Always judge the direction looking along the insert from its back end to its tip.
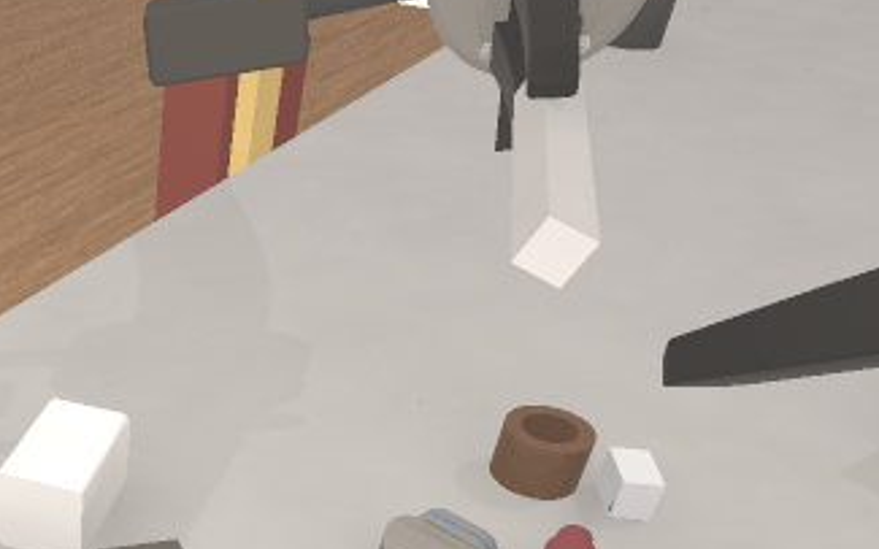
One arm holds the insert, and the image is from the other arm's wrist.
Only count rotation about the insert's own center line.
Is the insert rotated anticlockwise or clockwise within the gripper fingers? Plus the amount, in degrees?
31.1 degrees anticlockwise

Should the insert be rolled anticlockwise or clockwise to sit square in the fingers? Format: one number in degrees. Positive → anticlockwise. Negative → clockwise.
-31.1
